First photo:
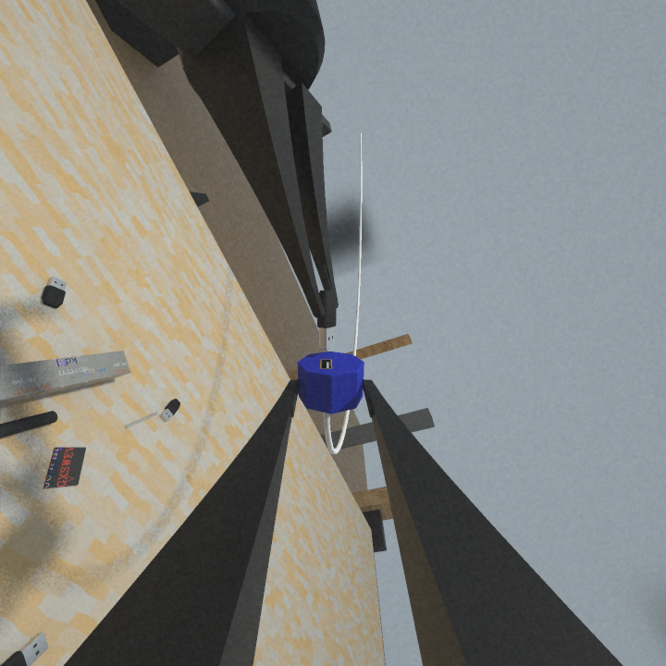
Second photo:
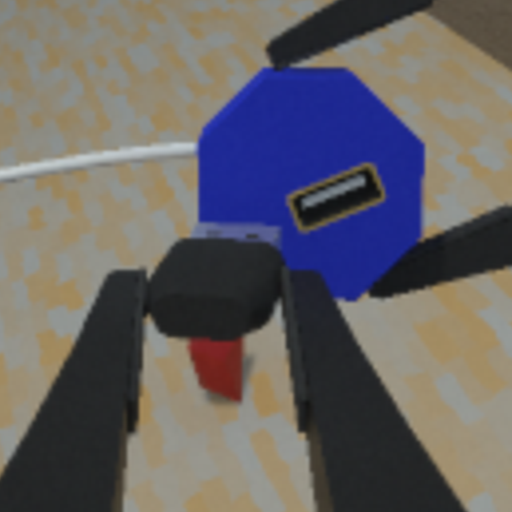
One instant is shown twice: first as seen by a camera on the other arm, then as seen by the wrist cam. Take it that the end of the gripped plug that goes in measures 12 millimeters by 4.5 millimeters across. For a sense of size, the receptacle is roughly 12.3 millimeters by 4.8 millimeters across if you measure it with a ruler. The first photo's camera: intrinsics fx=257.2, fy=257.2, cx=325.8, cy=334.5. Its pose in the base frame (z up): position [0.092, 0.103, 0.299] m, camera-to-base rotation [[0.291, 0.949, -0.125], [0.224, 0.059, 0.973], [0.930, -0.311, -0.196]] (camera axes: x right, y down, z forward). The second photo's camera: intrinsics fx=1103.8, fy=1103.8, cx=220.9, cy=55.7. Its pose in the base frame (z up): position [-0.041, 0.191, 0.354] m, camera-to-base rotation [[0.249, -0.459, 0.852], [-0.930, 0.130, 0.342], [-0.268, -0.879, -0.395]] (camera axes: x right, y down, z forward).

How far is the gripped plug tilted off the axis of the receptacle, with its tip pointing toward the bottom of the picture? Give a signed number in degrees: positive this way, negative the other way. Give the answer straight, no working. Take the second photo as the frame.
-3.2
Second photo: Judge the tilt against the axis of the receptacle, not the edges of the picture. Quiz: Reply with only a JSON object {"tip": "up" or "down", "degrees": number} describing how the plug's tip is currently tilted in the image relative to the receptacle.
{"tip": "up", "degrees": 3.2}
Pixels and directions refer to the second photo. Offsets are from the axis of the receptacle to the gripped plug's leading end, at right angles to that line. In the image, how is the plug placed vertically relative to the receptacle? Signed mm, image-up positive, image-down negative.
-5.2 mm
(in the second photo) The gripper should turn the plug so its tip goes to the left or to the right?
So the tip goes to the left.
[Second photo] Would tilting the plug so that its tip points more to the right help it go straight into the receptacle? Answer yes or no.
no
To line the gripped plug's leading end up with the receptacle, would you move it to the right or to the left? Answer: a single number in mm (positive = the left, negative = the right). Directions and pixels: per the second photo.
-14.0
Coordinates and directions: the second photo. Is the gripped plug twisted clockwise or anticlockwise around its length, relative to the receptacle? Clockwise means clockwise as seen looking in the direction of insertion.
clockwise
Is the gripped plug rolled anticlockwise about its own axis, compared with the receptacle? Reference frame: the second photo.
no
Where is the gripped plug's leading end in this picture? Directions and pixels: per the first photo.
(327, 347)
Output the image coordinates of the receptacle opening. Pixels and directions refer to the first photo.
(326, 363)
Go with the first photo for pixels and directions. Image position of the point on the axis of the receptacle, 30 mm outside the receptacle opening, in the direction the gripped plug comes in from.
(326, 305)
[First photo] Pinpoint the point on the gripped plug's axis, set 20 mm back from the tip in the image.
(327, 312)
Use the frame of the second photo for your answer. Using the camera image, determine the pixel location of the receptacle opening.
(336, 197)
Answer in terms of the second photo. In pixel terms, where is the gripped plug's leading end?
(238, 239)
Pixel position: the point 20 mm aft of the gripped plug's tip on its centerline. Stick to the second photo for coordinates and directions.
(216, 284)
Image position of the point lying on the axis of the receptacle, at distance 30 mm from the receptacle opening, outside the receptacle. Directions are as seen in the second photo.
(355, 245)
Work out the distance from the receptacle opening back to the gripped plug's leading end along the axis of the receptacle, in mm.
4.0
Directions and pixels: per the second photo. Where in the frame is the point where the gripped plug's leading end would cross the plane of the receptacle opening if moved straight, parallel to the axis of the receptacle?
(239, 233)
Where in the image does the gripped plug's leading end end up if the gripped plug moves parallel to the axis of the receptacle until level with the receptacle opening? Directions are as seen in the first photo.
(327, 354)
